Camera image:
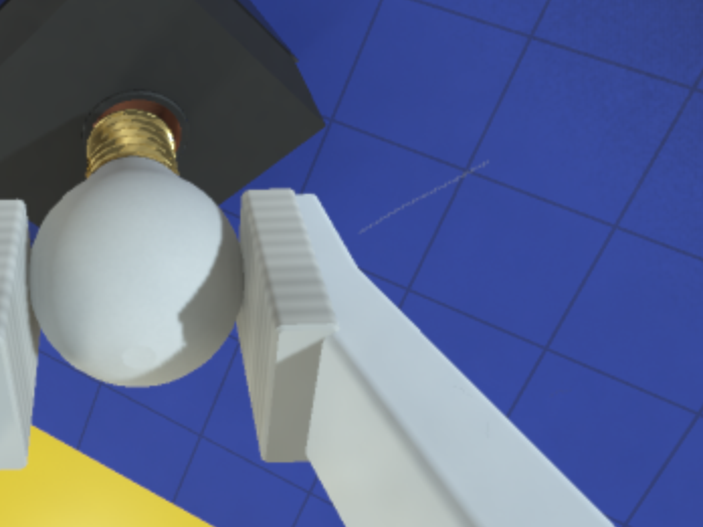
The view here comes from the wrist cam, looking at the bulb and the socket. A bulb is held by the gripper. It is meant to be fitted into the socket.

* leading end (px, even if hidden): [130, 144]
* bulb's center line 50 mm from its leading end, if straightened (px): [158, 355]
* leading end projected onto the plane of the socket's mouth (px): [128, 127]
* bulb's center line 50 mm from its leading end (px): [138, 339]

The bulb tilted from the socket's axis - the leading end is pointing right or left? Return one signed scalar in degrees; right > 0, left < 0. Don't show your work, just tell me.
2.8
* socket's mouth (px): [136, 137]

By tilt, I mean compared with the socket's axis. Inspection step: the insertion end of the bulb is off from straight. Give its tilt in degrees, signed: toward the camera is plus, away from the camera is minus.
-4.4°
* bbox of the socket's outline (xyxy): [91, 100, 180, 172]
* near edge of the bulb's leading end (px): [125, 110]
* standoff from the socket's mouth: 5.9 mm

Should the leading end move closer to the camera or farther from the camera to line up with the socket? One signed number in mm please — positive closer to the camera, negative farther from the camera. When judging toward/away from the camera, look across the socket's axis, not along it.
-2.9
